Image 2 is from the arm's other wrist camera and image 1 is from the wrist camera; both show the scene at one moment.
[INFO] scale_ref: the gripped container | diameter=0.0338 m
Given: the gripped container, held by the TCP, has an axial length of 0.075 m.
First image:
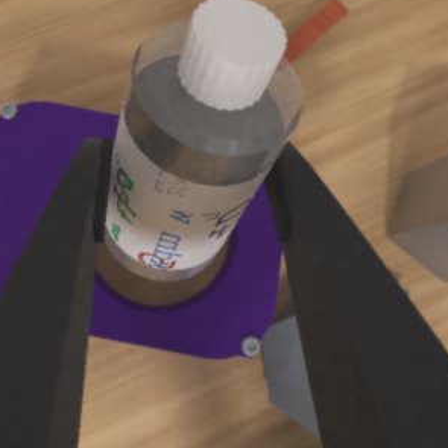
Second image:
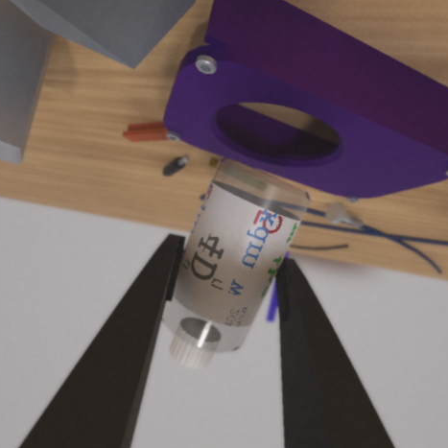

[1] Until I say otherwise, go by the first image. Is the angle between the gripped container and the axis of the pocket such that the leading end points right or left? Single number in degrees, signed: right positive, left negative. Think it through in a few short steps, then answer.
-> Leading end at (160, 224)
50 mm back along its center line: (205, 114)
If it were straight, that would be at (172, 194)
The difference has a component of 35.6 px right
At about 5.03 px/mm, that's 35.6 / 5.03 = 7.1 mm
Its rear end leans asin(7.1 / 50) = 8° that way, so its leading end points left
Final answer: -8
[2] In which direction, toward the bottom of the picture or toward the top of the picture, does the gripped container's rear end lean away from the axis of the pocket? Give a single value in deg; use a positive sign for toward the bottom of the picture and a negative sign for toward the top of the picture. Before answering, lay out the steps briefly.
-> Leading end at (160, 224)
50 mm back along its center line: (205, 114)
If it were straight, that would be at (172, 194)
The difference has a component of 84.2 px toward the top of the picture
At about 4.9 px/mm, that's 84.2 / 4.9 = 17.2 mm
Its rear end leans asin(17.2 / 50) = 20° that way, so its leading end points toward the bottom of the picture
Final answer: -20
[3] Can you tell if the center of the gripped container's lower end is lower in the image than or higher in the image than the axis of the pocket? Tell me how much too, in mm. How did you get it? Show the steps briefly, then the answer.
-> Leading end at (160, 224), pocket at (159, 230)
Gap along the axis ≈ 12.0 mm
Pushed straight in, it lands at (159, 229)
Its miss has a component of 1.1 px toward the top of the picture
Scale that way ≈ 3.43 px/mm
Offset = 1.1 / 3.43 = 0.3 mm
Final answer: 0.3 mm higher
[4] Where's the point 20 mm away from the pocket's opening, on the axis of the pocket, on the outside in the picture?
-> (162, 222)
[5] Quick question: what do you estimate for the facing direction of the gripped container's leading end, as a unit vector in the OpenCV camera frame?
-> [-0.19, 0.57, 0.80]
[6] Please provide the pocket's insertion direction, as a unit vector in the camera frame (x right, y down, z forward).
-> [-0.05, 0.26, 0.96]
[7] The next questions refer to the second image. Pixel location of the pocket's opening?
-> (275, 140)
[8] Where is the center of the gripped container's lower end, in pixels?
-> (267, 174)
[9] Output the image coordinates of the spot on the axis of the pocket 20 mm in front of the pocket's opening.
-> (263, 196)
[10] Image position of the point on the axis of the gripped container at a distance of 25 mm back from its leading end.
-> (239, 240)
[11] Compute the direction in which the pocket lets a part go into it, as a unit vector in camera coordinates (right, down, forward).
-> [0.22, -0.97, 0.07]
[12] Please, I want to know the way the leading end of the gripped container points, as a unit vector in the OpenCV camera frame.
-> [0.39, -0.88, -0.26]
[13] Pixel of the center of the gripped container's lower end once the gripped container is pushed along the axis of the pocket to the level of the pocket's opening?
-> (275, 140)
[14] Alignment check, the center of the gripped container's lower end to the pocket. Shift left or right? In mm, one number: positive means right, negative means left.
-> 0.0
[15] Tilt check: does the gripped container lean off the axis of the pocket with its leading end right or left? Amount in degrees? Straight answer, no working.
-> 11 degrees right
